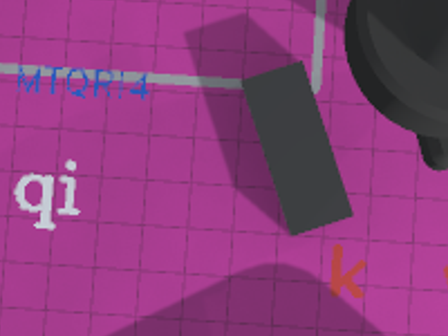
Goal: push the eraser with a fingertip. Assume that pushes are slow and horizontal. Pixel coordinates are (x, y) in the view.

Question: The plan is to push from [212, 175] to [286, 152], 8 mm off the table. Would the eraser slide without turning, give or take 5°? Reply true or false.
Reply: true
